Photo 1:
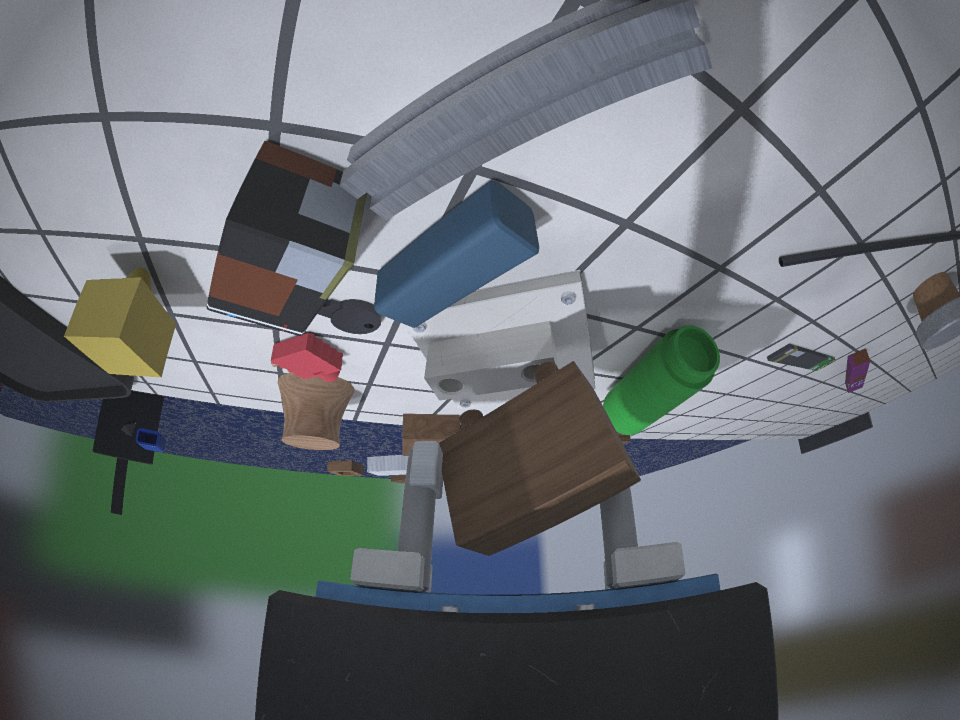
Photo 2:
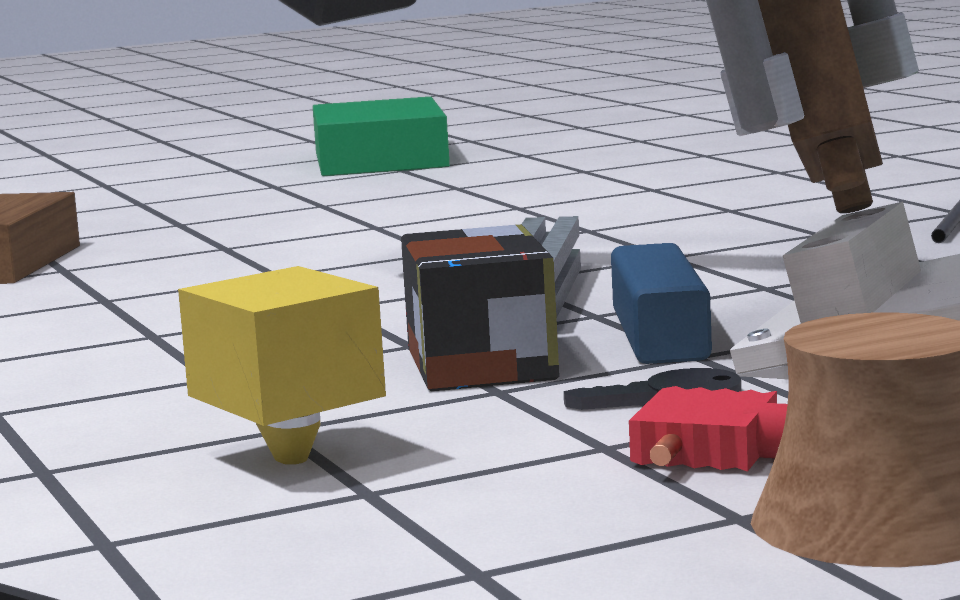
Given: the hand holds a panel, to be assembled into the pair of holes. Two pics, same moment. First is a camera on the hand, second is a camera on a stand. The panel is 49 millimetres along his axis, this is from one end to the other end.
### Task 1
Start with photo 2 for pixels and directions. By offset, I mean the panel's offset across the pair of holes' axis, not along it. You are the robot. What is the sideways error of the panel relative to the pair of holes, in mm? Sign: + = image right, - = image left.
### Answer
+3.1 mm
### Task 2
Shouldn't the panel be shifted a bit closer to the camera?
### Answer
Yes
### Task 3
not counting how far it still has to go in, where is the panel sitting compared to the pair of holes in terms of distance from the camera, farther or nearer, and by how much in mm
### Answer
farther, 4.4 mm
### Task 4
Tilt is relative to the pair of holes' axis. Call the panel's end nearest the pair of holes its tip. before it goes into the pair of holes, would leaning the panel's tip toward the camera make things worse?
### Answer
yes
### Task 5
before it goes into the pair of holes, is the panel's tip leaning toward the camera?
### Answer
yes
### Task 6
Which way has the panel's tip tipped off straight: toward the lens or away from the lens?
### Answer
Toward the lens, by 16.1°.
